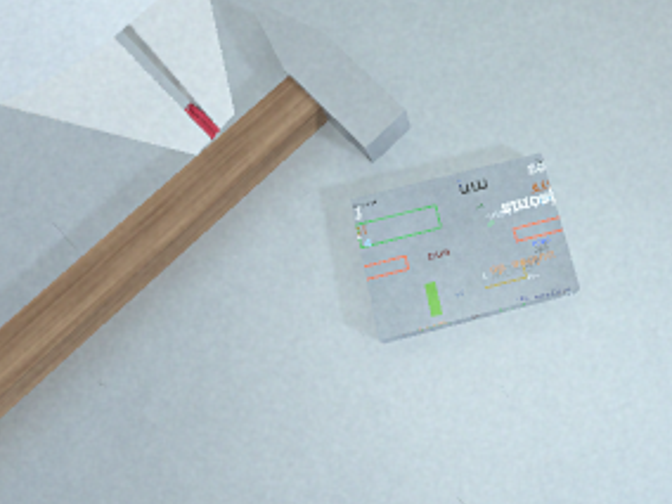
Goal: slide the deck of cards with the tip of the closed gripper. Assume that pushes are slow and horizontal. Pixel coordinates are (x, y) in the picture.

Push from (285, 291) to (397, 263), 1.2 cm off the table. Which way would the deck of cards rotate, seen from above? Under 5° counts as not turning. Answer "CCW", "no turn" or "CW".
no turn
